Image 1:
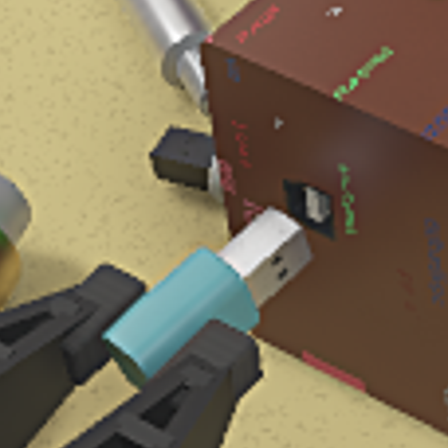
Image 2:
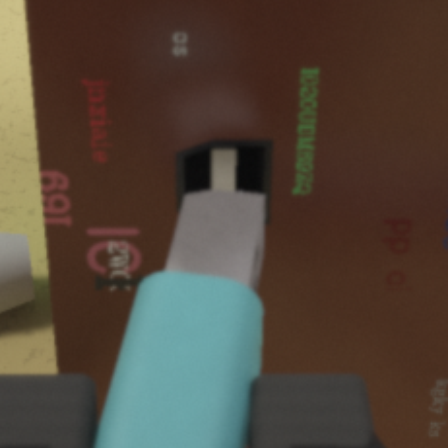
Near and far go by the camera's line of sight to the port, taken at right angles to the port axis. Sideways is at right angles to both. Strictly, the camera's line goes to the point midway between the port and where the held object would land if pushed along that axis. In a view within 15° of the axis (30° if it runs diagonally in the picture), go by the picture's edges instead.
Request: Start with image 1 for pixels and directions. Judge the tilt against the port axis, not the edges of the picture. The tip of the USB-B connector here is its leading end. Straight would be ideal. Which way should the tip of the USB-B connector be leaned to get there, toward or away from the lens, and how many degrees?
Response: Away from the lens, 14.9°
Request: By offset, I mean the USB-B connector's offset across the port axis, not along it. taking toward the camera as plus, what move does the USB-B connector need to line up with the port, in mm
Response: +0.7 mm
